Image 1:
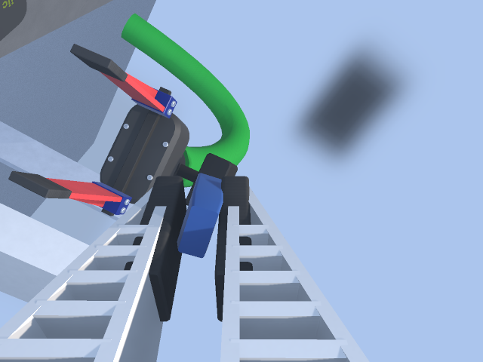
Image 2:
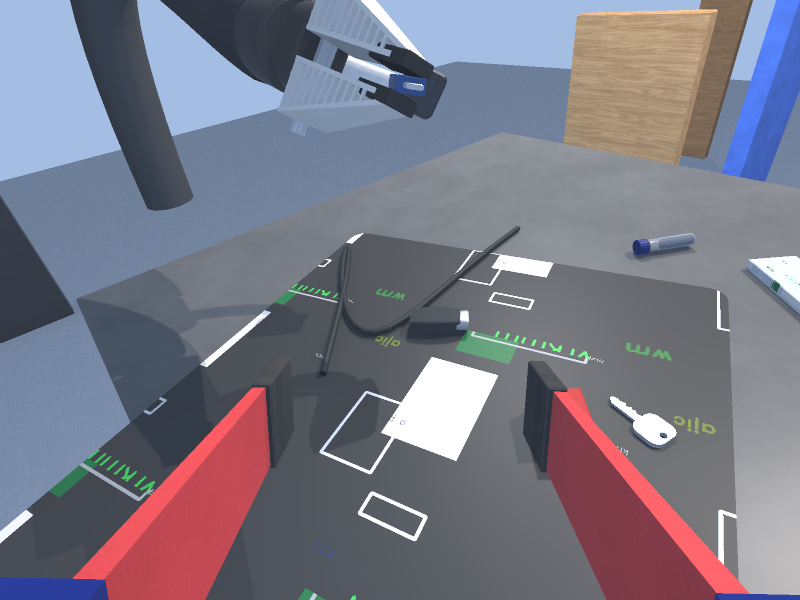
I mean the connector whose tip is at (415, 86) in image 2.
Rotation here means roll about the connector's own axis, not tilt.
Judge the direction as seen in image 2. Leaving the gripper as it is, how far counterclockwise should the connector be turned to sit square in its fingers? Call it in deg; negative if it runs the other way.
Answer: -19

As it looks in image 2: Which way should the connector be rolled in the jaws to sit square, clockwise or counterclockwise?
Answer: Clockwise

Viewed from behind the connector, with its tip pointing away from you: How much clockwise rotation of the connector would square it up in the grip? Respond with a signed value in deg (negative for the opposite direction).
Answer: -19

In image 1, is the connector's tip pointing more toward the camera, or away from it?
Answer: Away
